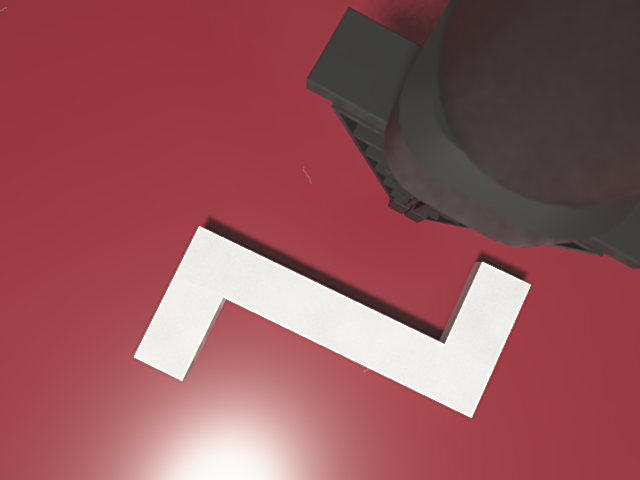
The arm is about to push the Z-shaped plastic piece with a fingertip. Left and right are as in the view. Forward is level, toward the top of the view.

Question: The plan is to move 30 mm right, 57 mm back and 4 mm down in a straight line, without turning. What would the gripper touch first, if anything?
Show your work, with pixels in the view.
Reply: Path of the gripper's tip: (409, 203) to (475, 331)
Height above the table: 6 mm to 2 mm
After 38 mm, a finger hits the Z-shaped plastic piece at (475, 278).
Answer: The Z-shaped plastic piece
